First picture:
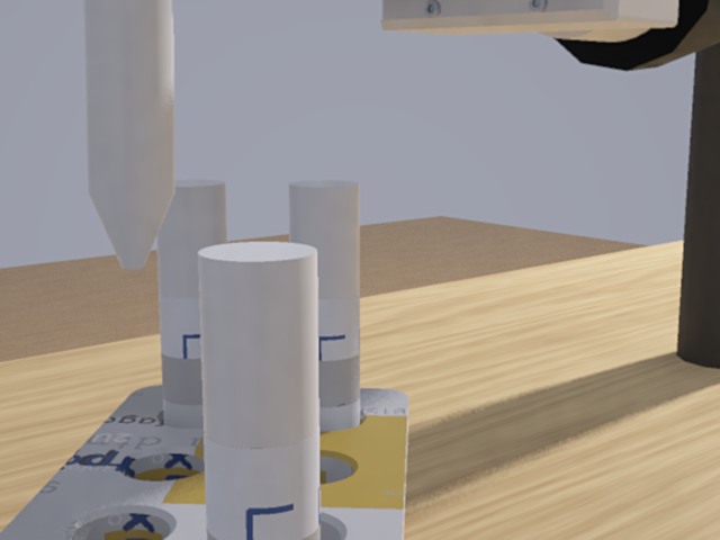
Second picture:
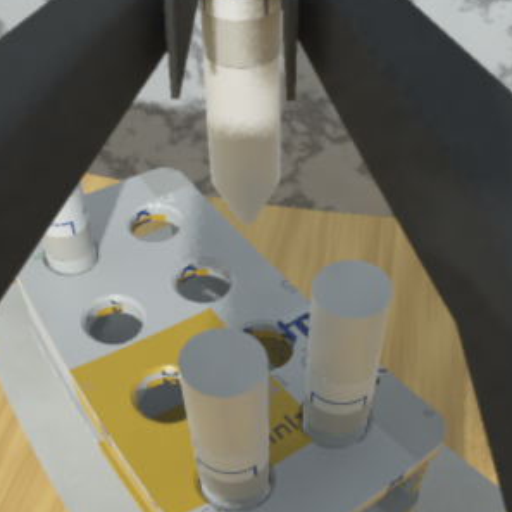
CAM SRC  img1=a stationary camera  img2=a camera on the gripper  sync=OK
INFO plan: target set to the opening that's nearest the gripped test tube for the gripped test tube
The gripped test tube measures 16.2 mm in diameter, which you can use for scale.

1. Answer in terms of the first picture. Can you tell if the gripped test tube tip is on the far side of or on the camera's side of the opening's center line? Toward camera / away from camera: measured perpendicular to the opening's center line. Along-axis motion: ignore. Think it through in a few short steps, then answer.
The first picture: tip at (132, 267), opening at (165, 463)
The second picture: tip at (247, 218), opening at (263, 345)
Let g be the gap along the axis, d the offset away from the first picture's camera, and s the offset to the right in the first picture
s ≈ -4.7 mm
In the first picture it looks 37.4 mm out along the axis: 0.93 g + 0.36 d = 37.4
In the second picture it looks -3.6 mm across the axis (right is positive): 0.78 d - 0.62 s = -3.6
Solving: g = 43.4 mm, d = -8.4 mm
Final answer: Camera's side

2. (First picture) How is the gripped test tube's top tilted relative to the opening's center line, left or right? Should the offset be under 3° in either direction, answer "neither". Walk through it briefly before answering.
Tip at (132, 267)
30 mm back along its center line: (130, 109)
If it were straight, that would be at (125, 109)
The difference has a component of 4.4 px right
At about 5.49 px/mm, that's 4.4 / 5.49 = 0.8 mm
Its top leans asin(0.8 / 30) = 2° that way, so its tip points left
Final answer: neither

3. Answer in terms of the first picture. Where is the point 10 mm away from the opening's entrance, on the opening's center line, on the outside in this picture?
(163, 417)

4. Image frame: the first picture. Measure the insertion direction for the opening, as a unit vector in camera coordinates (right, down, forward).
[0.00, 0.98, 0.19]

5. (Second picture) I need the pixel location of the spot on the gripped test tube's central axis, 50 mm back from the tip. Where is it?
(241, 50)

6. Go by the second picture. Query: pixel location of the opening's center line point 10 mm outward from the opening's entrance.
(262, 325)

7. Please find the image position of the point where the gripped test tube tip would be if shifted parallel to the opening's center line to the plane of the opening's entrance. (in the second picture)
(250, 321)

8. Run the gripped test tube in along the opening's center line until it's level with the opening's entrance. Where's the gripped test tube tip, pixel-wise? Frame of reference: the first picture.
(142, 480)

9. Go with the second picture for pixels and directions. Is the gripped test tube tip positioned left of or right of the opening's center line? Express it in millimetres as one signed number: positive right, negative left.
-3.5

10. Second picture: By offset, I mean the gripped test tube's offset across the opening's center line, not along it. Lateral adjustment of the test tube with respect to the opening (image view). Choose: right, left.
Right

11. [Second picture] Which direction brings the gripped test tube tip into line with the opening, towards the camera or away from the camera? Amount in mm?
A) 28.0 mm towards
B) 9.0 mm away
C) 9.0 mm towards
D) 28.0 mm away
C

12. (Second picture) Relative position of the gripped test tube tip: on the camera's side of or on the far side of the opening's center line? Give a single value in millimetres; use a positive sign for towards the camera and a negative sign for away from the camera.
-9.0
